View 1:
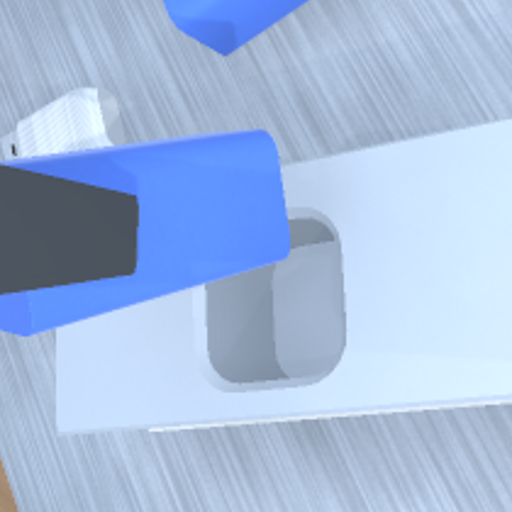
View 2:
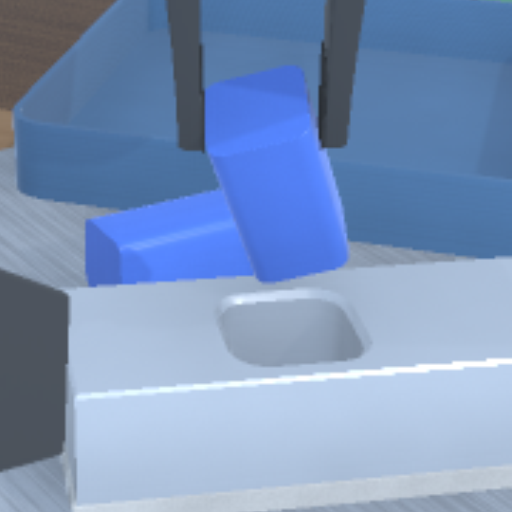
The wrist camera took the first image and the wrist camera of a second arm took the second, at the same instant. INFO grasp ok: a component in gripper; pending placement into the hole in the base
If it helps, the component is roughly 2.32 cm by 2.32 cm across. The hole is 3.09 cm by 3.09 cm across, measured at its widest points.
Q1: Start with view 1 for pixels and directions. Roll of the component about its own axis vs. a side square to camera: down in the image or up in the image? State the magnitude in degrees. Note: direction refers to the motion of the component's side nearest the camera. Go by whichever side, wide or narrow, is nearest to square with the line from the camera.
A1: down, 8 degrees
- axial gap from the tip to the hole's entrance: 13.7 mm
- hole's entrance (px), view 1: (265, 299)
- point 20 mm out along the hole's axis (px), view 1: (199, 290)
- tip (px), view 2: (298, 240)
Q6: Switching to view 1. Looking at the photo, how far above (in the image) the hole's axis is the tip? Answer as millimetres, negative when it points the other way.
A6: 17.9
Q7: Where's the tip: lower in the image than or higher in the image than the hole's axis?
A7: higher
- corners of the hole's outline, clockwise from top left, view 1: (197, 234), (330, 209), (340, 372), (202, 386)
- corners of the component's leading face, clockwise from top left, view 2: (249, 215), (340, 194), (351, 266), (255, 286)
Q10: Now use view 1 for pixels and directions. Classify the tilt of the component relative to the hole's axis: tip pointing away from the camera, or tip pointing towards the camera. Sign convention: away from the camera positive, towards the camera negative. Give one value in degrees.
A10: -15
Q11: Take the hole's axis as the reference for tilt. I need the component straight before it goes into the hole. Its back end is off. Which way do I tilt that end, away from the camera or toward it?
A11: Toward the camera.
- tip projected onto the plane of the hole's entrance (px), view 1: (284, 209)
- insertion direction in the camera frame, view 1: [0.37, 0.13, 0.92]
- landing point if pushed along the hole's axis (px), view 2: (295, 289)
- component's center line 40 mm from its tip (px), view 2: (260, 125)
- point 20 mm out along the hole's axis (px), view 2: (296, 251)
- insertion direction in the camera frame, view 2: [-0.01, 0.84, 0.55]
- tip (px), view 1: (242, 195)
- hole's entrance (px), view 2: (291, 325)
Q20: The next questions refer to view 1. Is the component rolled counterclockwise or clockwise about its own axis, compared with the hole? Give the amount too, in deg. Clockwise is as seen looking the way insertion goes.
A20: clockwise, 11 degrees
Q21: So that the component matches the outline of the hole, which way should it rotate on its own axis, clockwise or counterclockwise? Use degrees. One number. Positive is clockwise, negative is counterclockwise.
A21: -11
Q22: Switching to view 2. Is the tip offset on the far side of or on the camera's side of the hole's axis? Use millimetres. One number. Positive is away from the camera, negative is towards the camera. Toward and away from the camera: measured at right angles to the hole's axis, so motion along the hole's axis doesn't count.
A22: 17.9
